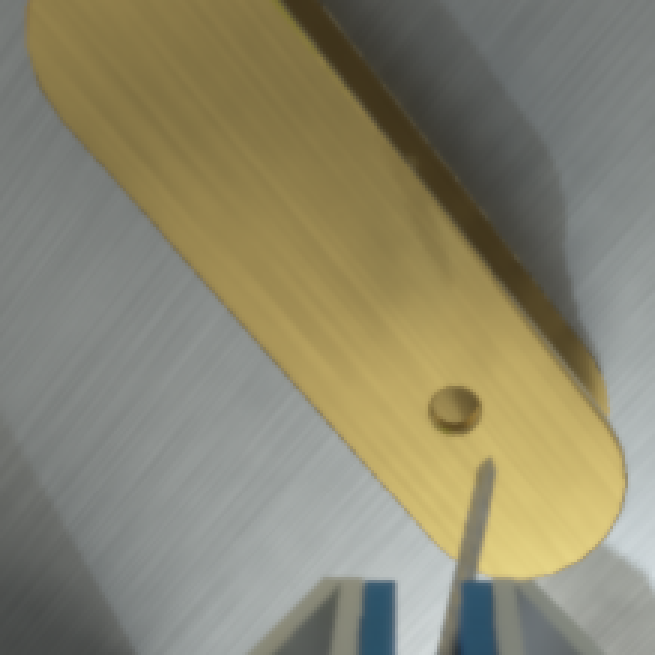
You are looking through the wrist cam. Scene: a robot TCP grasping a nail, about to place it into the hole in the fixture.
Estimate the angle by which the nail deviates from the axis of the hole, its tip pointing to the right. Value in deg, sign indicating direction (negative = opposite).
7

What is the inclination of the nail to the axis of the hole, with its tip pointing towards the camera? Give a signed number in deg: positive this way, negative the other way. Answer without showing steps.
1

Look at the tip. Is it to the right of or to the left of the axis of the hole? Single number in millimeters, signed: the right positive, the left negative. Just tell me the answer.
3

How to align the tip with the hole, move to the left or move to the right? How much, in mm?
3 mm left

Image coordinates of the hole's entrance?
(454, 410)

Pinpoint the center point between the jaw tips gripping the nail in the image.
(428, 641)

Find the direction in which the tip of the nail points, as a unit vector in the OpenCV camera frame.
[0.10, -0.51, 0.86]

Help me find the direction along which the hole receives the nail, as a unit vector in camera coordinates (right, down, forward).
[-0.02, -0.48, 0.88]

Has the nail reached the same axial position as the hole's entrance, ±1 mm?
no

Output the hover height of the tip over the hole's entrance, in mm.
11

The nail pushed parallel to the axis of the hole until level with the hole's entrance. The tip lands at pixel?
(486, 410)

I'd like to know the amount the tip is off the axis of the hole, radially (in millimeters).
3
